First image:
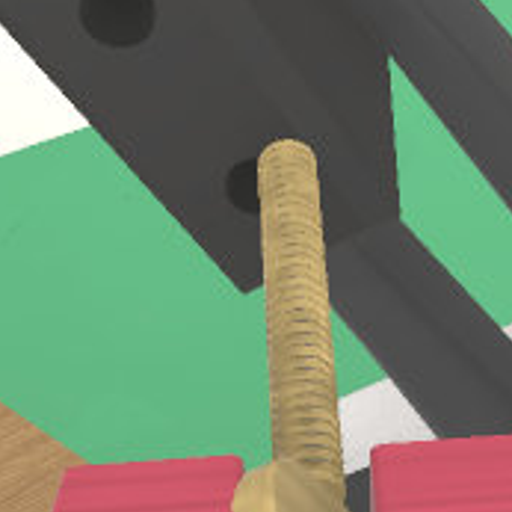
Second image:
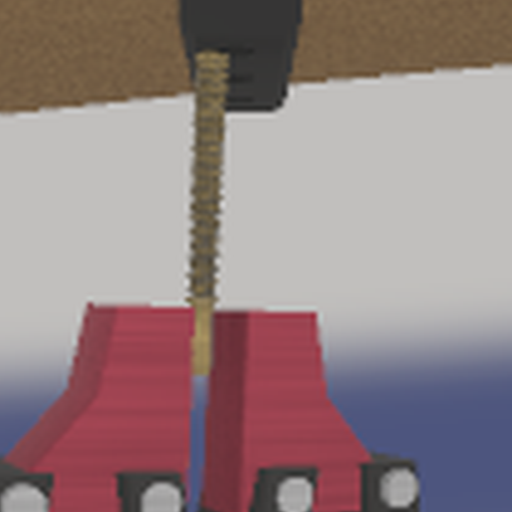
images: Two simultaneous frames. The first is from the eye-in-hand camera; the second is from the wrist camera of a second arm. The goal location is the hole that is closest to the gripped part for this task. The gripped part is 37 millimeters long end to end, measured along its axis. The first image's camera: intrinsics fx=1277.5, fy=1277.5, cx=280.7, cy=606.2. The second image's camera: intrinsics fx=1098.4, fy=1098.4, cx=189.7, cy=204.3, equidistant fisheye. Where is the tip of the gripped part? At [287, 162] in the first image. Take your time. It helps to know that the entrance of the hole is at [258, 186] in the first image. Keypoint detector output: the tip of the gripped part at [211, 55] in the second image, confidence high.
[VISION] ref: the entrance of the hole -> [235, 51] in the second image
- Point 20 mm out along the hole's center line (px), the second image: [237, 223]
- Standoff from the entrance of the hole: 0.0002 m
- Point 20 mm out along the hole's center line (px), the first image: [255, 406]
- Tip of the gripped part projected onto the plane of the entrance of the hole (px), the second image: [211, 53]
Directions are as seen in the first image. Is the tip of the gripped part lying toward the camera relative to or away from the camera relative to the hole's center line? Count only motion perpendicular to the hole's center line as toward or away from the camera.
Toward
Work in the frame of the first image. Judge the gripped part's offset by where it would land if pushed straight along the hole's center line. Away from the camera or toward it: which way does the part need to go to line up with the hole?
away
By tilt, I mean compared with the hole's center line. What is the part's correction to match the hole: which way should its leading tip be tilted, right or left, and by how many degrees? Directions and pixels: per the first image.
Right, 2 degrees
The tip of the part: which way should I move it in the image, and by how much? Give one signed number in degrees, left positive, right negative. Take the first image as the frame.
-2°
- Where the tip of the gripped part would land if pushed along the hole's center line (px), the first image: [287, 160]
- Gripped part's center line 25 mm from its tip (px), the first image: [306, 445]
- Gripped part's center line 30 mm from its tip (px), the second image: [201, 313]
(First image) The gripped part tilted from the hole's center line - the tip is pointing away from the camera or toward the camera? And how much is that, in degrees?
Away, 1°
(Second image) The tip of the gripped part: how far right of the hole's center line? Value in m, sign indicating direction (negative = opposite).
-0.0028
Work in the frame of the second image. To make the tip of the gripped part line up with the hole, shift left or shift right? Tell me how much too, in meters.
Right, 0.0028 m
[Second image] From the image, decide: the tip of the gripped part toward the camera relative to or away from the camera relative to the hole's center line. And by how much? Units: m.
Away, 0.0008 m
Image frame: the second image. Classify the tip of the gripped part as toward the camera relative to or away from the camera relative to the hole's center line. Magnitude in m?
Away, 0.0008 m
